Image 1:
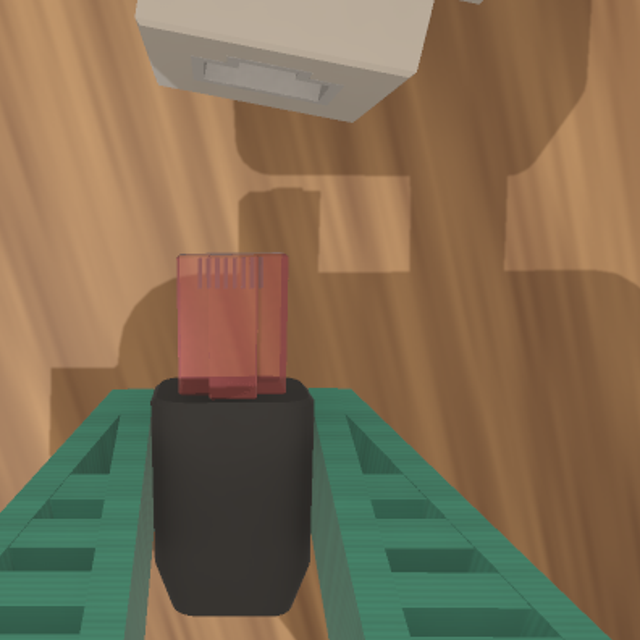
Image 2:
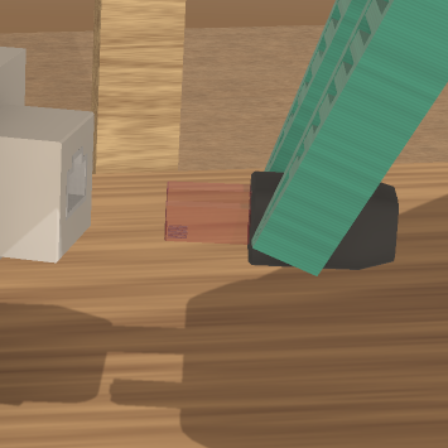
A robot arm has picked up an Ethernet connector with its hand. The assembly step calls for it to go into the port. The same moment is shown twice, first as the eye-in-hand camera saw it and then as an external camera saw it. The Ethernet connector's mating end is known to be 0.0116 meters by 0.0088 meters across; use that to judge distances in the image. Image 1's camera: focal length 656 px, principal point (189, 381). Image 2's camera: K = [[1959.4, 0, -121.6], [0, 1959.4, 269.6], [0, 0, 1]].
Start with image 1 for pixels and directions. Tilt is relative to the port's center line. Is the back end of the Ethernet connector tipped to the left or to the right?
right
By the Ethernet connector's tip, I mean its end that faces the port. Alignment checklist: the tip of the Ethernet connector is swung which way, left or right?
left
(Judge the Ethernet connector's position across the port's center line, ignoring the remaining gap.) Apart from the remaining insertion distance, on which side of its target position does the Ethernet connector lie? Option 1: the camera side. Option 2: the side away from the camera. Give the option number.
2
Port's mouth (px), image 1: (263, 82)
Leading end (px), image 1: (231, 253)
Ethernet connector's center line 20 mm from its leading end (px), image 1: (231, 430)
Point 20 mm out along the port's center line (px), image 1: (223, 285)
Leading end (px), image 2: (165, 213)
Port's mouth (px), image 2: (76, 186)
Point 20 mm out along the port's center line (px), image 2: (184, 196)
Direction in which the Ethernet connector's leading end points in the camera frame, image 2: [-0.99, -0.05, 0.16]
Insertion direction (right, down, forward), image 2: [-0.93, -0.11, 0.34]
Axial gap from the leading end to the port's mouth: 16.8 mm
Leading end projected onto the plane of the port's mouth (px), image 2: (76, 204)
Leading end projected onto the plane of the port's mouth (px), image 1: (263, 90)
